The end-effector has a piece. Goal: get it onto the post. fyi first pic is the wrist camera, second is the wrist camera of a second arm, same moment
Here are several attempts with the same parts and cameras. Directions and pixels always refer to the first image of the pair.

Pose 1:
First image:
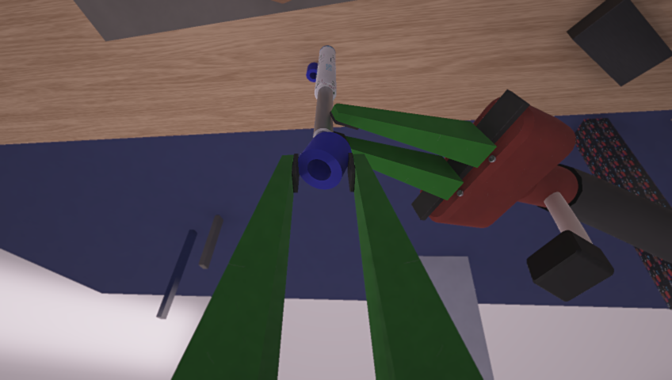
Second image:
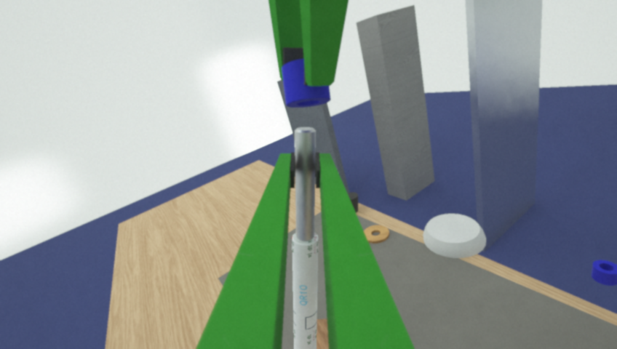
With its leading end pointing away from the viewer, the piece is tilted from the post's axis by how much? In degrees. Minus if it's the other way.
0.0
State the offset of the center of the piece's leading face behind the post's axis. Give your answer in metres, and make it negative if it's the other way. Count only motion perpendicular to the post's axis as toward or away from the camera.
0.000
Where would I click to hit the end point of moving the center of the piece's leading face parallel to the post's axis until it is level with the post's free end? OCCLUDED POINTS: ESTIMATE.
(331, 138)
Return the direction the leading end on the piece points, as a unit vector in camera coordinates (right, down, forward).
[0.30, -0.57, 0.76]

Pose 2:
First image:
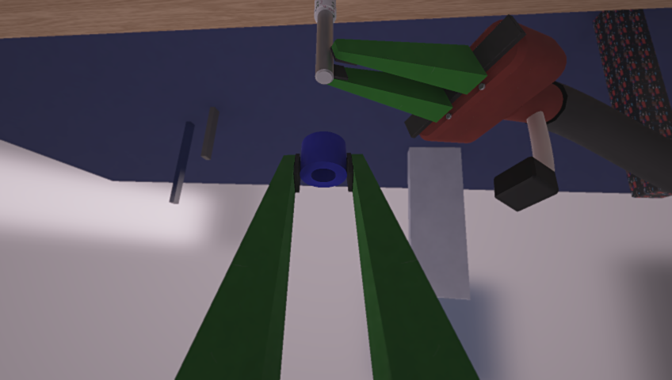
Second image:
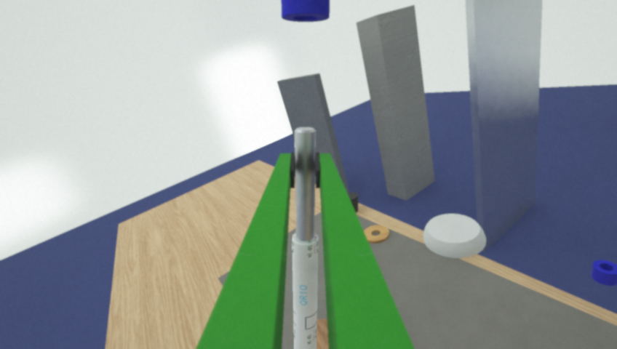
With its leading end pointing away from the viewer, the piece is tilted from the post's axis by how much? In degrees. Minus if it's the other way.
0.0
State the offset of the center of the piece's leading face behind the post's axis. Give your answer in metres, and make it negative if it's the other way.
0.000
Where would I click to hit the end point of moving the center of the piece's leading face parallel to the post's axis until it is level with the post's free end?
(324, 77)
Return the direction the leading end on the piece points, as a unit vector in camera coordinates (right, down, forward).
[-0.01, -0.85, 0.53]

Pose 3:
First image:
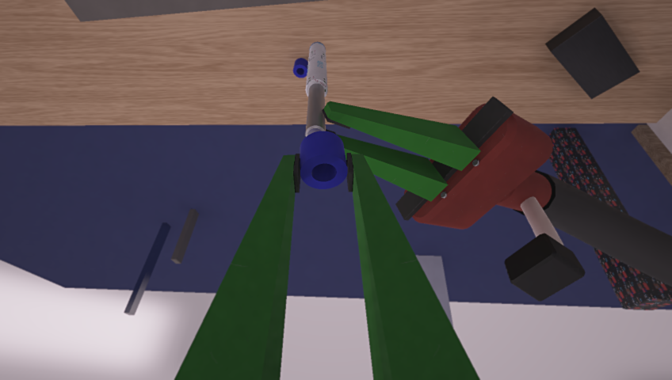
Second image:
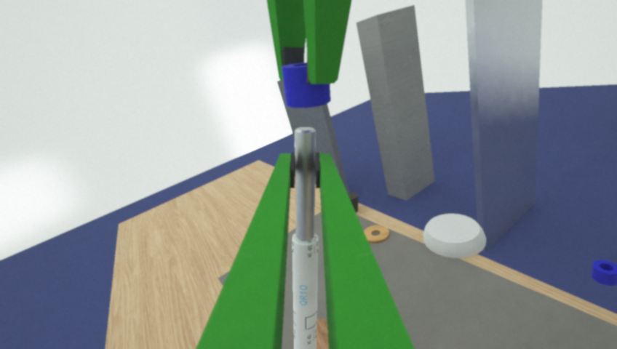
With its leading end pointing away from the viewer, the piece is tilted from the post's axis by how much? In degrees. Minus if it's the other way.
-7.6
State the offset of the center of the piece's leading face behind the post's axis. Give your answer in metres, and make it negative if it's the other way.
0.000
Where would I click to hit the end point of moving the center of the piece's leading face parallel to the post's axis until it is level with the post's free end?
(321, 135)
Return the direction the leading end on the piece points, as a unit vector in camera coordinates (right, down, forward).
[-0.08, -0.71, 0.69]

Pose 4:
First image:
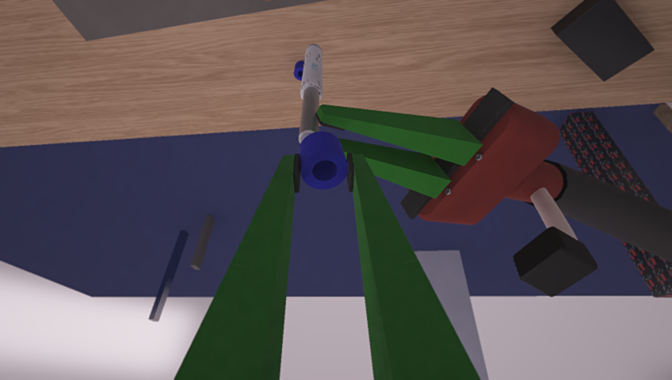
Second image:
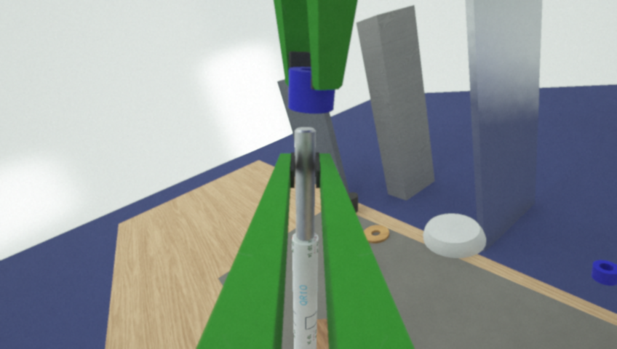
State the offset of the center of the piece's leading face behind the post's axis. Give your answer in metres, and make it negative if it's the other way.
-0.001
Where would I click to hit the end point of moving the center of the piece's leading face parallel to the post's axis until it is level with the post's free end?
(320, 139)
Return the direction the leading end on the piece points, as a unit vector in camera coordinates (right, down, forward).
[-0.15, -0.61, 0.78]
